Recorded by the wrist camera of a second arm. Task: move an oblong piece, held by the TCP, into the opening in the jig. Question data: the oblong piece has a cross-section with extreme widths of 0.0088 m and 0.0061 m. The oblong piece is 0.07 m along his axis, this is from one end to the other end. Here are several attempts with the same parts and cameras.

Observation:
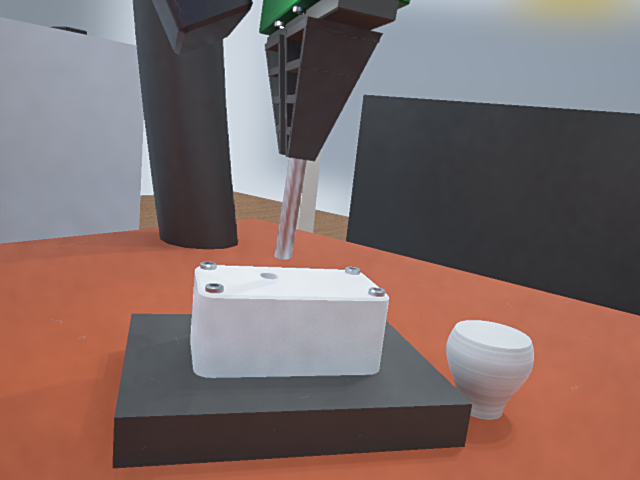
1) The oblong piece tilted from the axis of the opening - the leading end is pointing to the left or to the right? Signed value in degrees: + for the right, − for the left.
-3
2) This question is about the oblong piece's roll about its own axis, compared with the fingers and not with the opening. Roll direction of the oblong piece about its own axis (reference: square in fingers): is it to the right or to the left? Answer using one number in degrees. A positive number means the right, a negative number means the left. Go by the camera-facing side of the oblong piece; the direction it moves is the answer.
-31
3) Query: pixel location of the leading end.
(283, 256)
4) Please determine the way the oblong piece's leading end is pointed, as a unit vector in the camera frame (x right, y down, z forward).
[-0.16, 0.95, 0.27]

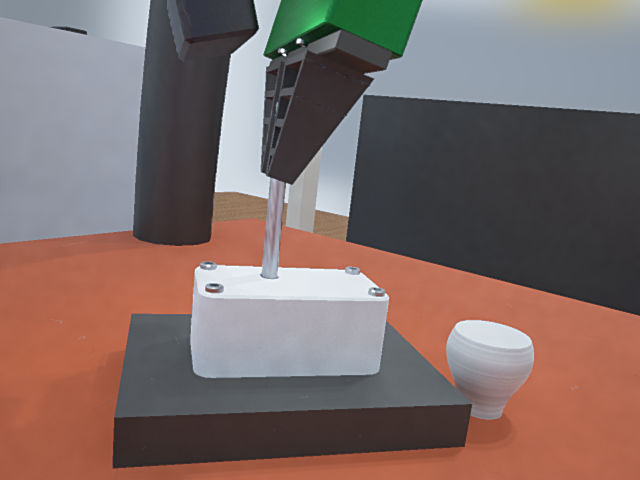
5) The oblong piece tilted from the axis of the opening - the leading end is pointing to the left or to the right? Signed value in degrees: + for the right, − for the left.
0
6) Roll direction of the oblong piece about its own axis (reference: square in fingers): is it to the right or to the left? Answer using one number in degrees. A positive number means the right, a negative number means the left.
0
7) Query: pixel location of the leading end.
(269, 275)
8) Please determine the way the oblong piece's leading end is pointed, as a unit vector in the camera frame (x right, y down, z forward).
[-0.11, 0.97, 0.20]

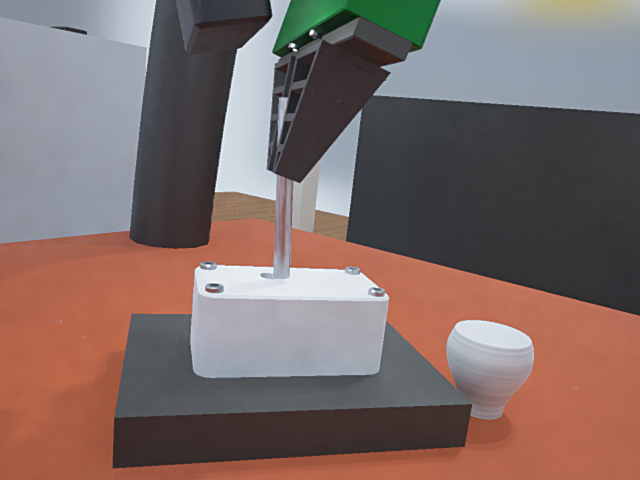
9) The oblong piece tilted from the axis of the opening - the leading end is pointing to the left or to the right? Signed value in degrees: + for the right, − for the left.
3
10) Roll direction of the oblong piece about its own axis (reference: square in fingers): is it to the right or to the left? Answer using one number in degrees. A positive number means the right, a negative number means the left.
0
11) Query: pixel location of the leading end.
(281, 275)
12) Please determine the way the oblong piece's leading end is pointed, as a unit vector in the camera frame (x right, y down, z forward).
[-0.05, 0.97, 0.25]

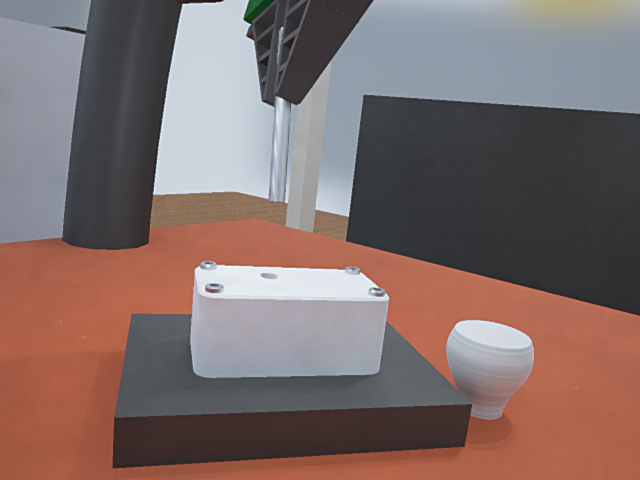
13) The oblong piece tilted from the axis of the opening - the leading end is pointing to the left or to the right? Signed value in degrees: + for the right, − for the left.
2
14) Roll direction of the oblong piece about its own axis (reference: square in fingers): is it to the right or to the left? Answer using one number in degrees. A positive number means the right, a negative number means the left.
-8
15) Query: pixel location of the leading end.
(276, 202)
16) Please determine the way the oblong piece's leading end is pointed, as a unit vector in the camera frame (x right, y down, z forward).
[-0.06, 1.00, -0.01]

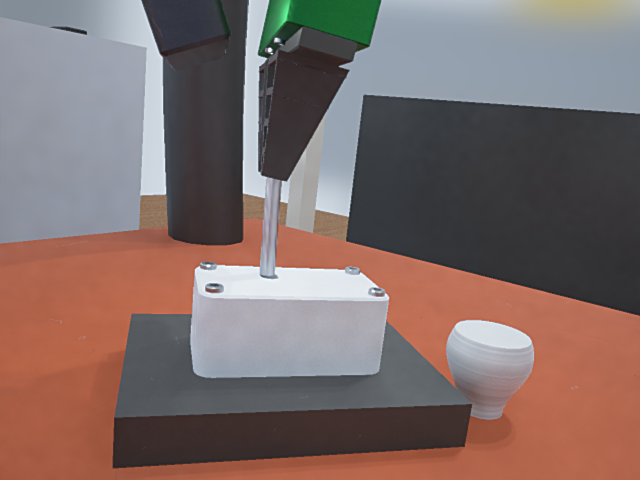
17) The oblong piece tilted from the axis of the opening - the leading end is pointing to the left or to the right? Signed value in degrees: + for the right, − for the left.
1
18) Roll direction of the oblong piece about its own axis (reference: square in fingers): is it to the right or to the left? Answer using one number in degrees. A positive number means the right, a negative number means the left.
-16
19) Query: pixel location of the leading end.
(267, 273)
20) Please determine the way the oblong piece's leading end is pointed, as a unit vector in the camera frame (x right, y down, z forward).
[-0.09, 0.99, 0.14]

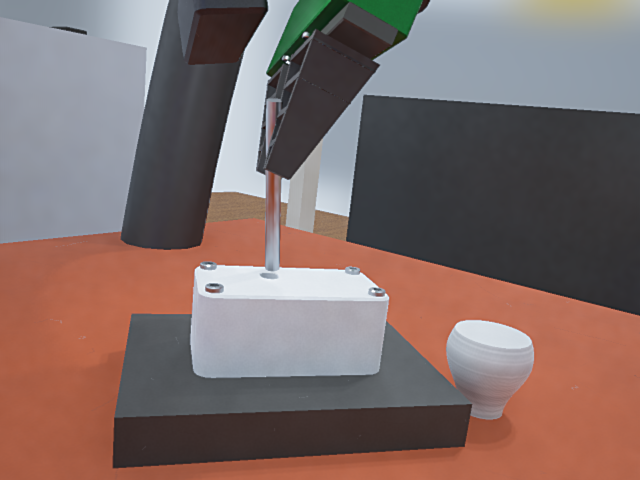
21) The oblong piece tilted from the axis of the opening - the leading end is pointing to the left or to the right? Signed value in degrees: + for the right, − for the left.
4
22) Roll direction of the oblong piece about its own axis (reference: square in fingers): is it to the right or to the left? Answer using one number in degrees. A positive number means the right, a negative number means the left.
-7
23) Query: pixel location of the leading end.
(272, 266)
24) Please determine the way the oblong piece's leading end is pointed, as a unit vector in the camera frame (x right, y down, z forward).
[-0.05, 0.92, 0.38]

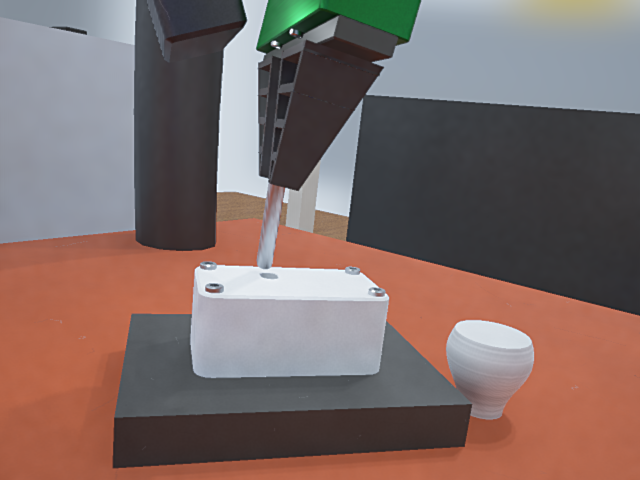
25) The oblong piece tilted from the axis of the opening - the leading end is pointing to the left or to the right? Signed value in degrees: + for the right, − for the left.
-3
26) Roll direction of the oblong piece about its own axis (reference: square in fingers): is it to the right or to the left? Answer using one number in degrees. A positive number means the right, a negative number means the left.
0
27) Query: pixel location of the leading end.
(264, 262)
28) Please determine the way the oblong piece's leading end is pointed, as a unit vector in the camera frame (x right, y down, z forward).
[-0.19, 0.78, 0.59]

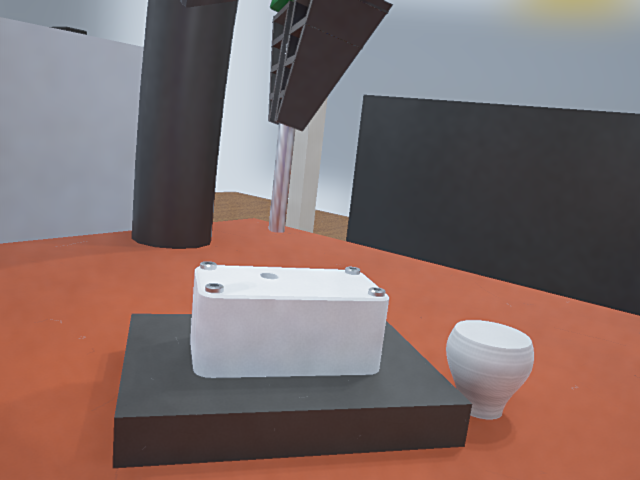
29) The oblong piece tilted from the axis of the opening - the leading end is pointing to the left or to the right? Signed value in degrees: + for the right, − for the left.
0
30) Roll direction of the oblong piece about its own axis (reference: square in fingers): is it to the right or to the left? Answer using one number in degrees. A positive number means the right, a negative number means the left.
-3
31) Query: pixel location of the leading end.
(276, 229)
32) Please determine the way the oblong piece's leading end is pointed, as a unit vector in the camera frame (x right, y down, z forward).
[-0.12, 0.96, 0.24]
